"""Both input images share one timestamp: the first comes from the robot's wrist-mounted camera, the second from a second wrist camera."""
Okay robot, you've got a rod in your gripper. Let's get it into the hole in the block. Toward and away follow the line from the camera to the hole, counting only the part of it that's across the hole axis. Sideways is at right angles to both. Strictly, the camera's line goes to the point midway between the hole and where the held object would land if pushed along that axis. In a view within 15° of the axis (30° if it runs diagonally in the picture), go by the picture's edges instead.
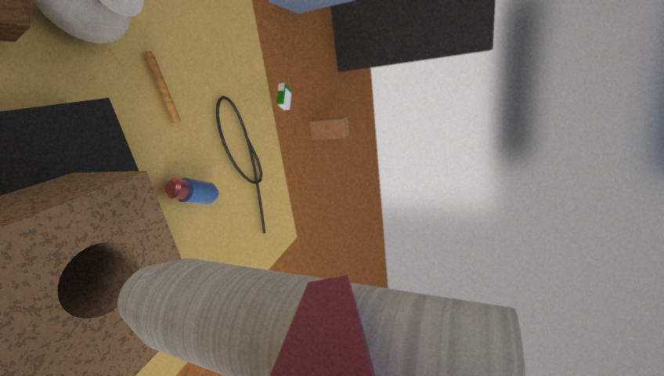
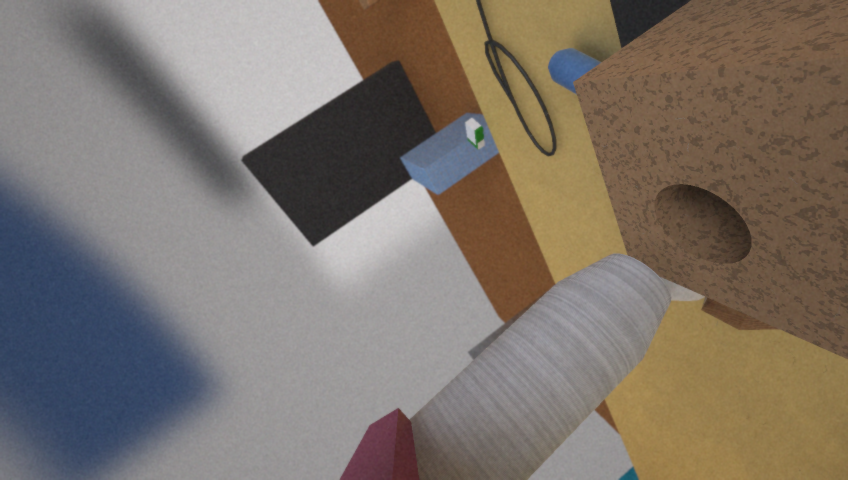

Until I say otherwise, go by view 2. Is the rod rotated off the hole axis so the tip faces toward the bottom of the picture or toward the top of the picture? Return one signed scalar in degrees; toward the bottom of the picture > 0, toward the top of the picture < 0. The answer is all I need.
-5
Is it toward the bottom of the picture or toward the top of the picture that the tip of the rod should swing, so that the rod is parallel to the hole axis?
Down
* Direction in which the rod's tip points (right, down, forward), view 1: [-0.90, 0.00, 0.43]
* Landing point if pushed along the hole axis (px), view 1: (97, 285)
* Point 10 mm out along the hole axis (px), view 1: (118, 281)
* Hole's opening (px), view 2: (697, 224)
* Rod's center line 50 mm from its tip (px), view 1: (249, 319)
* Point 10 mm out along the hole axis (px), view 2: (675, 242)
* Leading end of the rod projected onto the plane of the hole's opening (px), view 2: (706, 224)
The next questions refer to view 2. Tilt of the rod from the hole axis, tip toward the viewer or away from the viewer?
Away
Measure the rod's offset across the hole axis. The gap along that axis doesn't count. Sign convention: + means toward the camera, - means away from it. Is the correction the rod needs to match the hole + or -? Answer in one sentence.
The correction is -.
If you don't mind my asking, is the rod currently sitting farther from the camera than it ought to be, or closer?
closer
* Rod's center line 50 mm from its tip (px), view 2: (519, 394)
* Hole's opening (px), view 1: (102, 278)
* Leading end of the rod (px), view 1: (148, 294)
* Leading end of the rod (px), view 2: (636, 280)
